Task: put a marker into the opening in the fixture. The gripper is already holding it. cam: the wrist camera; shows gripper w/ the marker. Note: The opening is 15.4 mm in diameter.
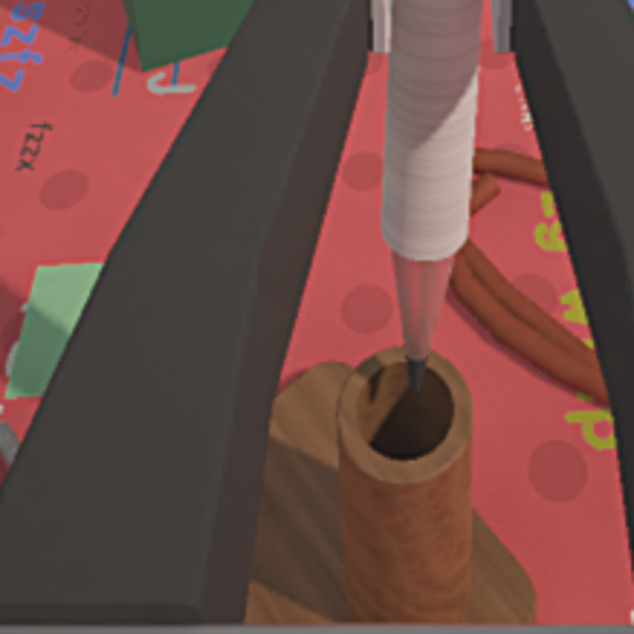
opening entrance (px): (405, 409)
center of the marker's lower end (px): (414, 389)
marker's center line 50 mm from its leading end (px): (430, 119)
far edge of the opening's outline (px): (404, 361)
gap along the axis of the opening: 1 mm
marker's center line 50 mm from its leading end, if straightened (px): (412, 156)
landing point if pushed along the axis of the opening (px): (415, 395)
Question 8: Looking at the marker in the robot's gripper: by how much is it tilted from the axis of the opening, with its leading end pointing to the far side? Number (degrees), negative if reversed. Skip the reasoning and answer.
-8.0
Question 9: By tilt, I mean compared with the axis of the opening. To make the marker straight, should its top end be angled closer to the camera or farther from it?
It should be angled closer to the camera.
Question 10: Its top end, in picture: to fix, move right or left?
left
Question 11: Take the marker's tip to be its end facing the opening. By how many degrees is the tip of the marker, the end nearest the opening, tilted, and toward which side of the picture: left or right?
3.1° to the left
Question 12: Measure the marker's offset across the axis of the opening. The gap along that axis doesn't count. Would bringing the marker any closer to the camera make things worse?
No
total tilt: 8.6°
